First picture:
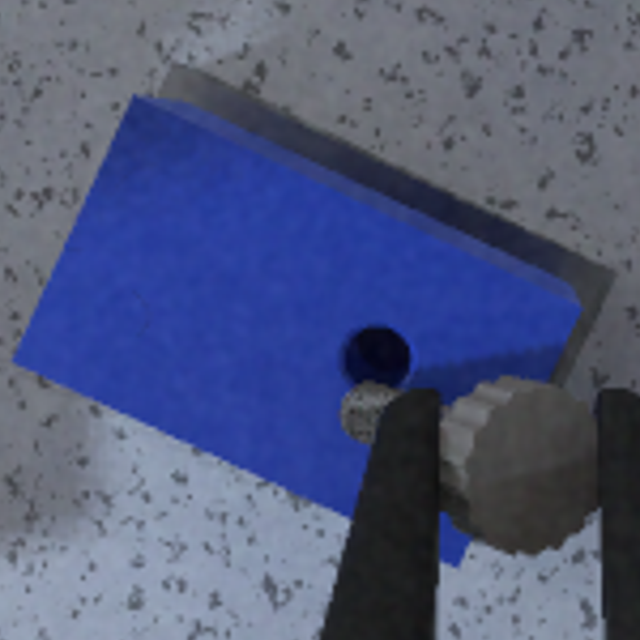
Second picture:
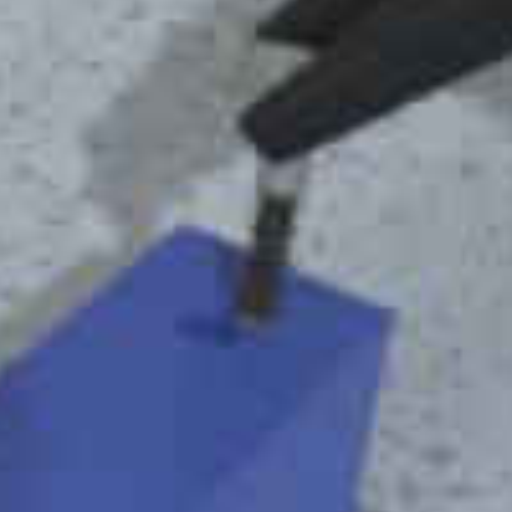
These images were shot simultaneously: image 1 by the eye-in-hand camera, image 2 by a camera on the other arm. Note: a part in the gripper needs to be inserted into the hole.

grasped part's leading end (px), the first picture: x=365, y=411
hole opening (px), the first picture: x=377, y=359
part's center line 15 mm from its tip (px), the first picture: x=486, y=453
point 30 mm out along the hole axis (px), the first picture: x=340, y=431
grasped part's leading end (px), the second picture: x=254, y=324
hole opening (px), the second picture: x=210, y=324
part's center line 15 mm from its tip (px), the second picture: x=292, y=124
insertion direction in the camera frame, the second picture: [-0.08, 0.81, 0.58]
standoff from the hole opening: 1 mm
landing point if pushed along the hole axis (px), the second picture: x=252, y=336
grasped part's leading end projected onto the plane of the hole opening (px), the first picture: x=366, y=409
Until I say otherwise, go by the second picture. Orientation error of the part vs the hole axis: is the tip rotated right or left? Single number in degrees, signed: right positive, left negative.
-2
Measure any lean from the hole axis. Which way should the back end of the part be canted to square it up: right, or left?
It should be canted left.
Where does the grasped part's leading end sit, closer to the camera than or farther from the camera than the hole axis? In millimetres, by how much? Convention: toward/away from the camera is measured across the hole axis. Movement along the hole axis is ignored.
1 mm closer
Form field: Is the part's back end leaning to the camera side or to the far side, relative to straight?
The back end leans 31° to the far side.
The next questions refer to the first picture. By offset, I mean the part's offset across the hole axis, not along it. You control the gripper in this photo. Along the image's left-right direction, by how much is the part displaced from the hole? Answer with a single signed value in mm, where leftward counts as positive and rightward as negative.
+1 mm
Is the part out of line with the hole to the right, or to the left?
left
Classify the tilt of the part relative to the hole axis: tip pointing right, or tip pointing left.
left
